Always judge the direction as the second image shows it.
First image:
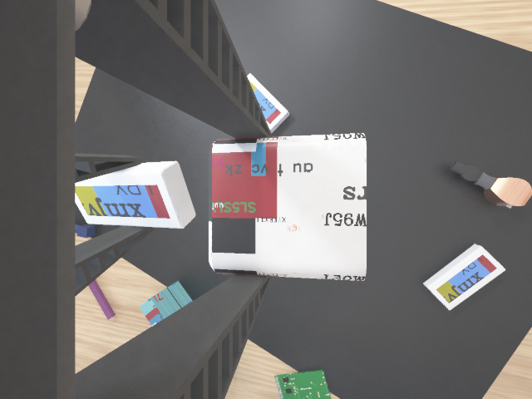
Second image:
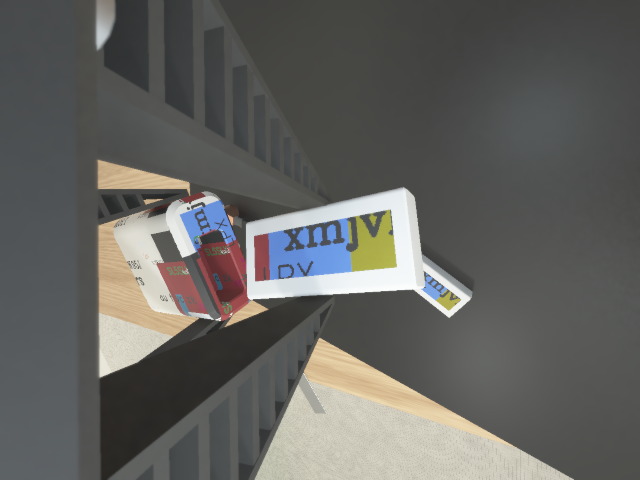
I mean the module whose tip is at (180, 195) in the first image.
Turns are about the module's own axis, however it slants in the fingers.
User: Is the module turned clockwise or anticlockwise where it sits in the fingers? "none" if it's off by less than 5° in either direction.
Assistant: Clockwise

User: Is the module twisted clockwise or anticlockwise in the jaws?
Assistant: Clockwise
